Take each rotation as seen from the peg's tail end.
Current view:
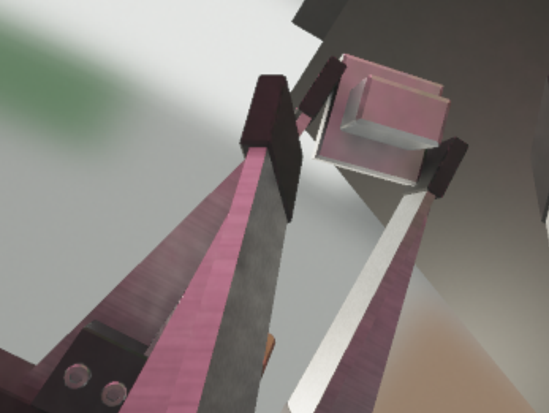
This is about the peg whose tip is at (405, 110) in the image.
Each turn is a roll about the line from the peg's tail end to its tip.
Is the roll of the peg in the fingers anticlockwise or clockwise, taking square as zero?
clockwise
